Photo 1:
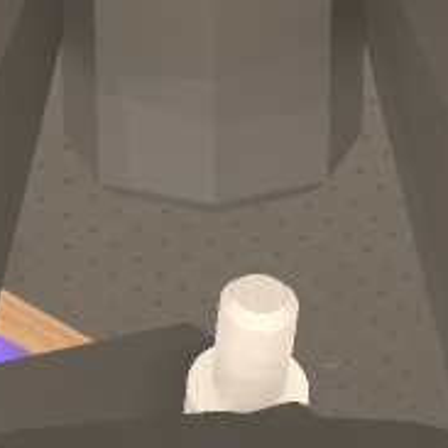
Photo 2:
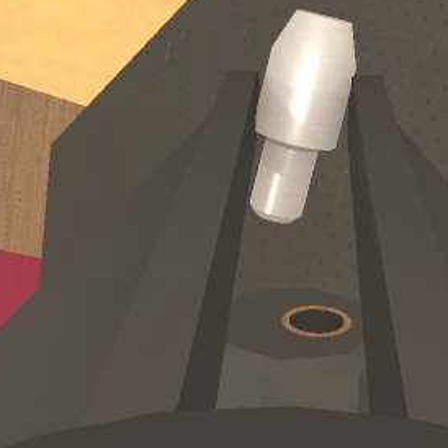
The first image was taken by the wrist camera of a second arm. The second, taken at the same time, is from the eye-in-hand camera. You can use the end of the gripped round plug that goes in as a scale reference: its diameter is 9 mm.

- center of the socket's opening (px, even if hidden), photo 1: (194, 140)
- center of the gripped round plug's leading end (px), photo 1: (260, 293)
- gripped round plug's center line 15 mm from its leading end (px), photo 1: (247, 391)
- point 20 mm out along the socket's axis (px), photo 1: (196, 299)
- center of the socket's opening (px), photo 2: (316, 320)
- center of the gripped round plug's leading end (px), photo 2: (273, 216)
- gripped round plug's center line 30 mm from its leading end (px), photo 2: (317, 44)
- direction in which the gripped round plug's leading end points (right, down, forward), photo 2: [-0.24, 0.97, 0.09]
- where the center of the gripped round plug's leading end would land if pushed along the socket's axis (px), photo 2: (271, 311)
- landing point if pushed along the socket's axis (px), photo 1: (261, 156)
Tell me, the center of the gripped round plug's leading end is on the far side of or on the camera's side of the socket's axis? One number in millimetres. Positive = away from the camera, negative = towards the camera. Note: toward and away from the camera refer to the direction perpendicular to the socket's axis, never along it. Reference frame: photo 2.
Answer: 3.4
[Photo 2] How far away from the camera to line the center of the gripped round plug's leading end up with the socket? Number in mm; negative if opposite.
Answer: -3.4
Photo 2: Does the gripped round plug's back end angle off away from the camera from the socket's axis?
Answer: yes
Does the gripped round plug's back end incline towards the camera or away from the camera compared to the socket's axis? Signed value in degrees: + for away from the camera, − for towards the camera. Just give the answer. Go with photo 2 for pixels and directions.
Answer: 3
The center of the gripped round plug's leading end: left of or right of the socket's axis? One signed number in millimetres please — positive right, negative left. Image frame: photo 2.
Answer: -7.8
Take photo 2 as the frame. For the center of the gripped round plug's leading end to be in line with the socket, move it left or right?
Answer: right
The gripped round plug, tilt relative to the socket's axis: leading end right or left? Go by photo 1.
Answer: right
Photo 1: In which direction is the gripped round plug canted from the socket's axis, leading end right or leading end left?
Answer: right
